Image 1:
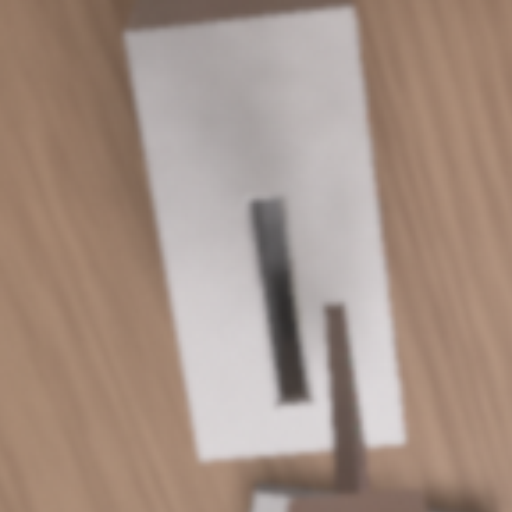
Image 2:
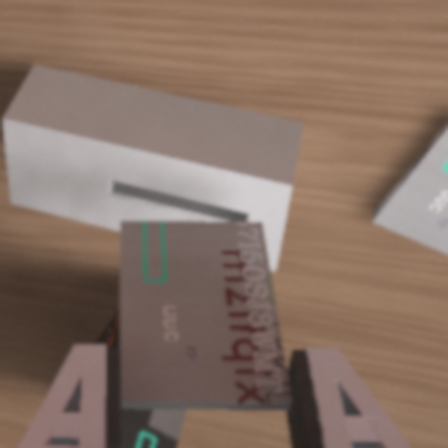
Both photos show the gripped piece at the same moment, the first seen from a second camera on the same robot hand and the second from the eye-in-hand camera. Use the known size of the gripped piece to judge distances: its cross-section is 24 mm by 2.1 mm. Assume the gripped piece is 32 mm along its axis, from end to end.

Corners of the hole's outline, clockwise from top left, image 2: x=110, y=182, x=245, y=215, x=243, y=227, x=110, y=194
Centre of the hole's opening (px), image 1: x=279, y=303
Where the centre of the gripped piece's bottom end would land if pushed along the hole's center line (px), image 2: x=202, y=185
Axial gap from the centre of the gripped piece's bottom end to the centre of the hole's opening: 8.9 mm
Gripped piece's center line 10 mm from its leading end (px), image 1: x=352, y=460
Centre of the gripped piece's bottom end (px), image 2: x=191, y=224
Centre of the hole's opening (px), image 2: x=176, y=204
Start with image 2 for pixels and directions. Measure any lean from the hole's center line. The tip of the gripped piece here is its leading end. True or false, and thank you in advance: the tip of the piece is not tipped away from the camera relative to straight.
False
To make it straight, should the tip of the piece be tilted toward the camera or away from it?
The tip should be tilted 3° toward the camera.
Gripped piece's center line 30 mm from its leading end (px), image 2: x=204, y=393
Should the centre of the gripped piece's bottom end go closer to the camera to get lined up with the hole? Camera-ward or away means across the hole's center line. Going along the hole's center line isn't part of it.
No
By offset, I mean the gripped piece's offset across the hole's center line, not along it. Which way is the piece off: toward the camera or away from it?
Toward the camera, 7.2 mm.
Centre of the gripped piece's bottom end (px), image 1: x=346, y=379
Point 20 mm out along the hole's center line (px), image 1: x=275, y=412
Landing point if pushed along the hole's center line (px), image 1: x=344, y=333
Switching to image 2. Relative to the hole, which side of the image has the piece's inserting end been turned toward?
Left
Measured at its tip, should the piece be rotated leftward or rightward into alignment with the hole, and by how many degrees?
Rightward, 17°
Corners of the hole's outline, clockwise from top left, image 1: x=248, y=202, x=280, y=199, x=308, y=399, x=278, y=401
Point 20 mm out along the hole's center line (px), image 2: x=146, y=294
